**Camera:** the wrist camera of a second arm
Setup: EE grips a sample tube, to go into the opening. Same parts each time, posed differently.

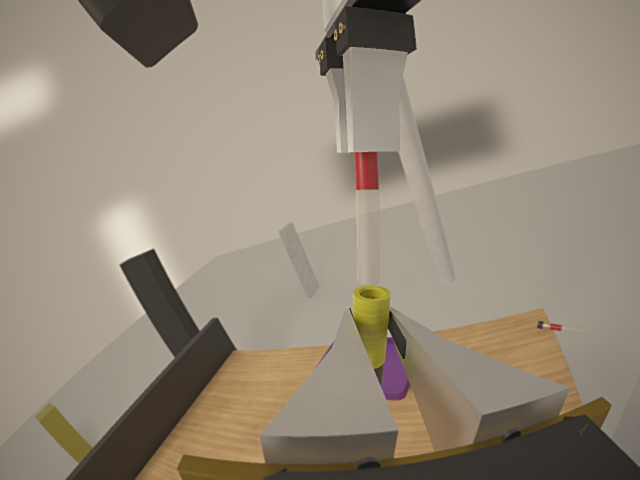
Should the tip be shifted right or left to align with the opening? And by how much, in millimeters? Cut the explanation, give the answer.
Right, 1.7 mm
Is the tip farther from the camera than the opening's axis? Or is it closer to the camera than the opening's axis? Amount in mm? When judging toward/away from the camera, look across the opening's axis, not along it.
Closer, 0.4 mm
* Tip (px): (368, 282)
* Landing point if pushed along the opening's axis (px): (368, 292)
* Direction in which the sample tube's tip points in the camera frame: [0.03, 0.99, 0.12]

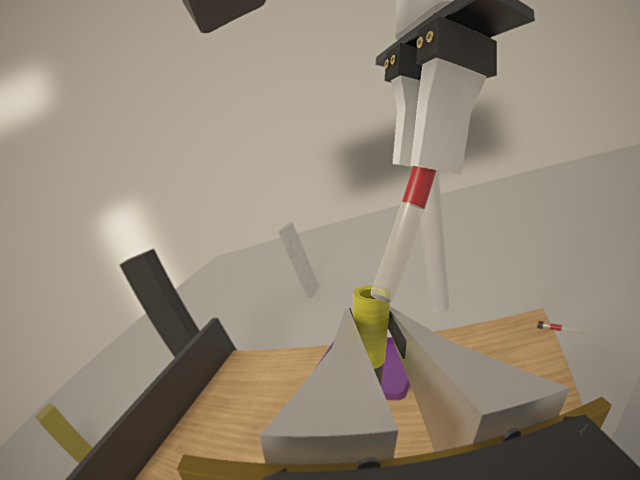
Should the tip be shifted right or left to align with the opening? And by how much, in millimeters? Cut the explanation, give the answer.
Left, 4.4 mm
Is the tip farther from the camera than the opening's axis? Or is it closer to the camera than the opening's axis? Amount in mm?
Closer, 9.6 mm
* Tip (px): (381, 298)
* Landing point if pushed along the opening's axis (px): (380, 302)
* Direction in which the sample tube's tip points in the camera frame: [-0.31, 0.95, 0.11]

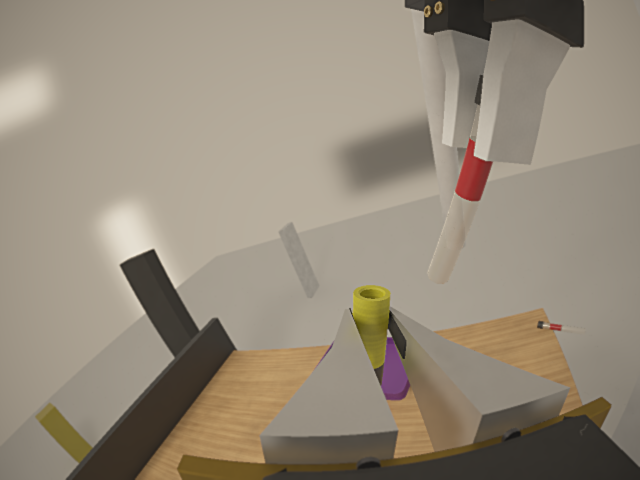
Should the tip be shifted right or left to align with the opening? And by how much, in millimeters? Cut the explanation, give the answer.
Left, 30.8 mm
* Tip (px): (437, 276)
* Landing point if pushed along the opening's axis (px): (435, 297)
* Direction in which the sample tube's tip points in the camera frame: [-0.05, 0.79, 0.62]

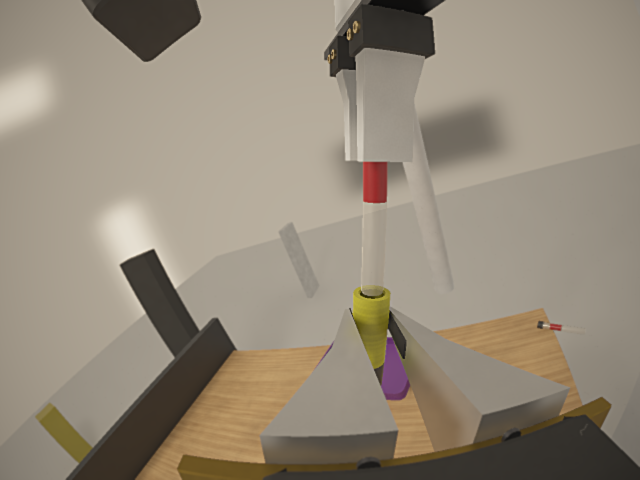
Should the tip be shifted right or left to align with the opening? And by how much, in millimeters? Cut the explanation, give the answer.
0.0 mm
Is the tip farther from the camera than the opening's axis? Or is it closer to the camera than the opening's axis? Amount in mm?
0.0 mm
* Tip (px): (372, 291)
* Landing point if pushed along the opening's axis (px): (372, 292)
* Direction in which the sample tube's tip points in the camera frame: [0.02, 0.96, 0.27]

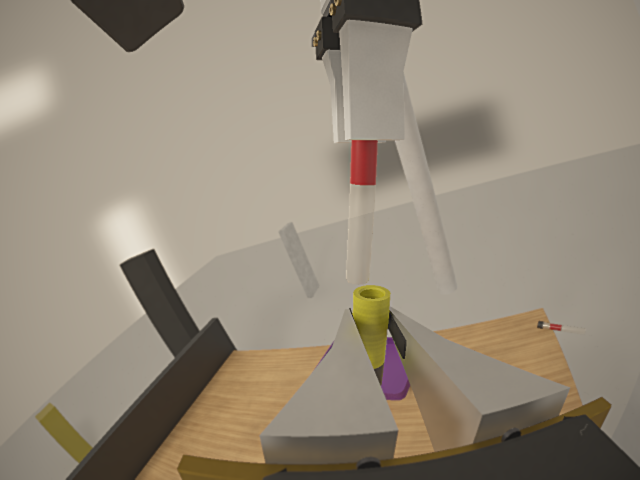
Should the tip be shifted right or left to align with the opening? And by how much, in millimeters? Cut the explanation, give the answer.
Right, 7.1 mm
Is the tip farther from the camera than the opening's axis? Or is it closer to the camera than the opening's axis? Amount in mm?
Closer, 5.8 mm
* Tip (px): (357, 280)
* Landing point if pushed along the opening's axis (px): (356, 297)
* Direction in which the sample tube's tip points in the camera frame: [-0.02, 0.95, 0.30]

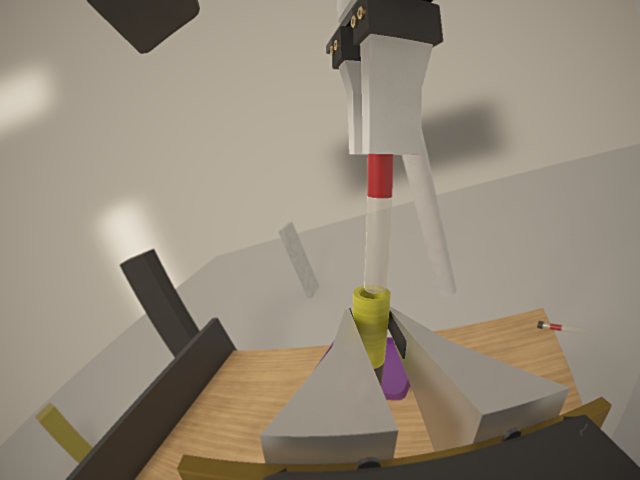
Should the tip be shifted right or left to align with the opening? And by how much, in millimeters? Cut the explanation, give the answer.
Left, 1.5 mm
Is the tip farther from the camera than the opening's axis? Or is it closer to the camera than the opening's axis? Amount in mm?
Closer, 3.5 mm
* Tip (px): (375, 289)
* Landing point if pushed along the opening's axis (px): (374, 296)
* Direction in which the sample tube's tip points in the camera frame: [0.01, 0.95, 0.31]

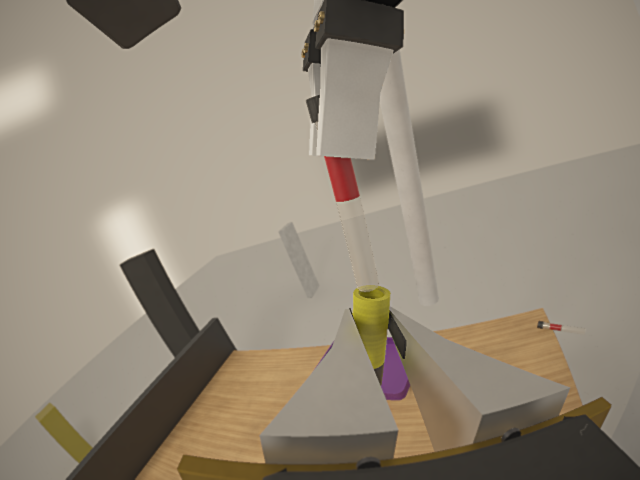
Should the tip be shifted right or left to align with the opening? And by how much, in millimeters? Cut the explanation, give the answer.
Right, 1.9 mm
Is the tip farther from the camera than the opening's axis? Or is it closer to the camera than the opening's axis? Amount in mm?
Closer, 0.8 mm
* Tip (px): (368, 286)
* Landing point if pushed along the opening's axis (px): (368, 293)
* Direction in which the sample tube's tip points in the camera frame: [0.25, 0.92, 0.31]

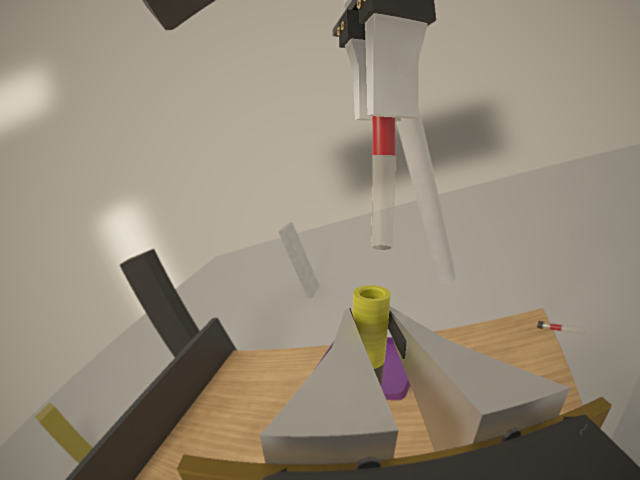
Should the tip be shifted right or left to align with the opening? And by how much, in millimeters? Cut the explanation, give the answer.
Left, 3.8 mm
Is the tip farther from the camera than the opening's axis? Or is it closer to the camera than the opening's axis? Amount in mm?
Farther, 7.3 mm
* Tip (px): (381, 247)
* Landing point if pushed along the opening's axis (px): (380, 286)
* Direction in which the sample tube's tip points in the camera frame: [0.00, 0.98, 0.21]
